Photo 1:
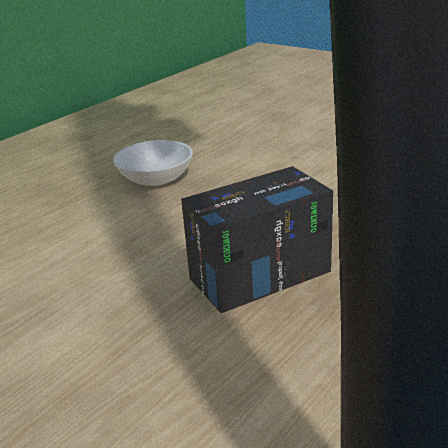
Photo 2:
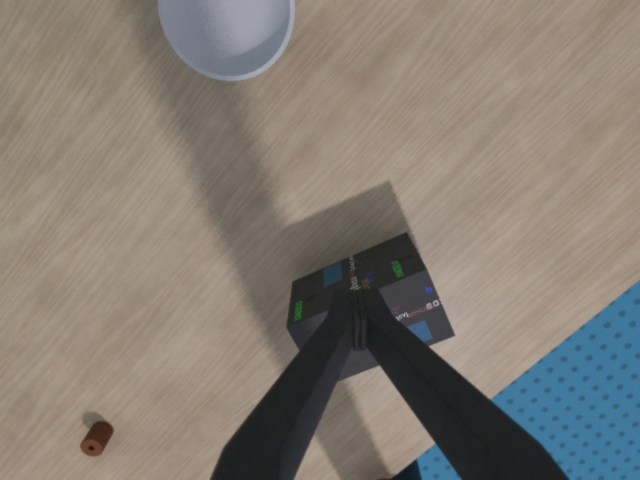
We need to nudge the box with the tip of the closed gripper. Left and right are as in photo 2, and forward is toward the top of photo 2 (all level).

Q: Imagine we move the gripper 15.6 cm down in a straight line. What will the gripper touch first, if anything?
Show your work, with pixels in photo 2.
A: Path of the gripper's tip: (355, 304) to (337, 186)
Height above the table: 22.8 cm to 7.2 cm
Nothing is in the way.
Answer: Nothing
